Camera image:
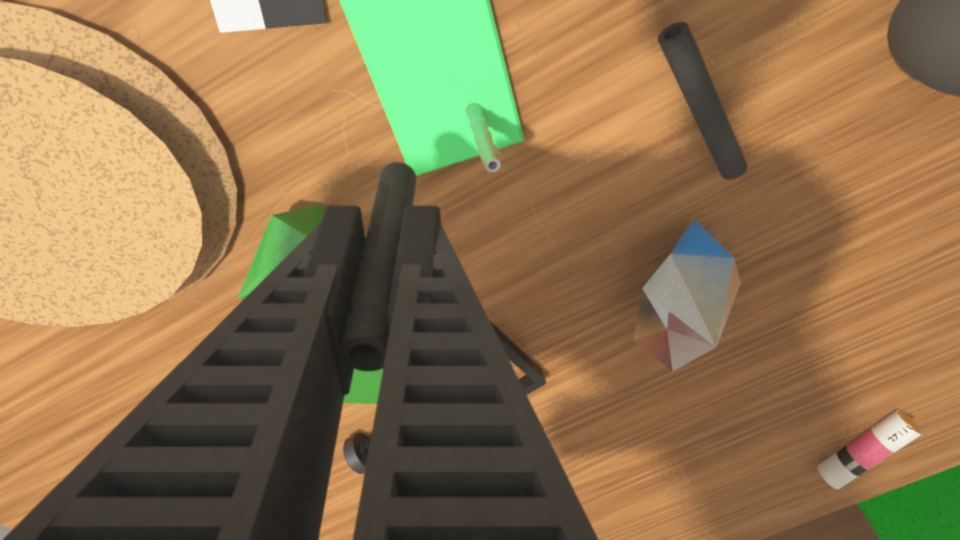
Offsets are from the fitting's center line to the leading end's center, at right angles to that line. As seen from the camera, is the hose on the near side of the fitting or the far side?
near
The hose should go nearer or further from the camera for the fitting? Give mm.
Further, 4.2 mm.
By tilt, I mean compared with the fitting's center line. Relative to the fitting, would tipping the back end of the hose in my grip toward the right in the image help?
Yes
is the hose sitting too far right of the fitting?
no
